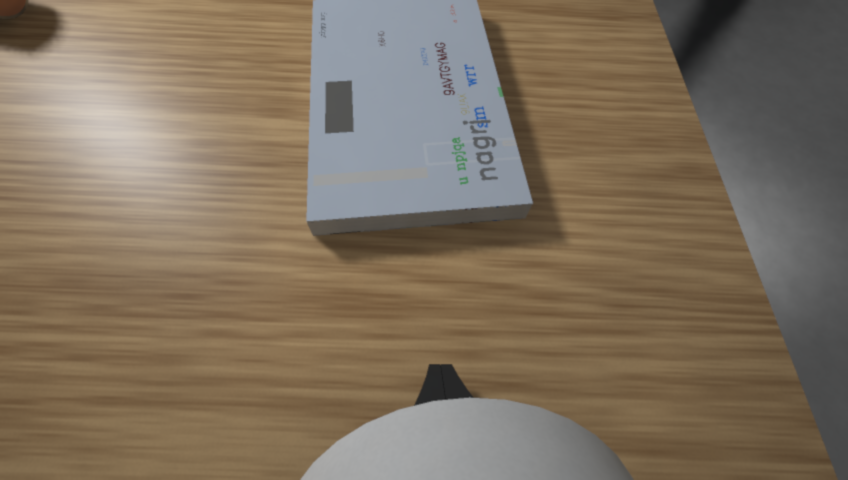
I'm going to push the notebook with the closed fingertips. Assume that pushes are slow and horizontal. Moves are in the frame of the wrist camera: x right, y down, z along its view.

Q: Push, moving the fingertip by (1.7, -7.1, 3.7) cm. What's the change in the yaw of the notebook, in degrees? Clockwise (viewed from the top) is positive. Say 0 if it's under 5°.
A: -7

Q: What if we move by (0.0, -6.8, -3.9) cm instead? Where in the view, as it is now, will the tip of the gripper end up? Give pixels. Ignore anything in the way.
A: (446, 147)

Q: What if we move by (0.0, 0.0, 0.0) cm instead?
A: (440, 369)

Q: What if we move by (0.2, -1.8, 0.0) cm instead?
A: (445, 316)

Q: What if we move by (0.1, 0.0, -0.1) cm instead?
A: (444, 370)
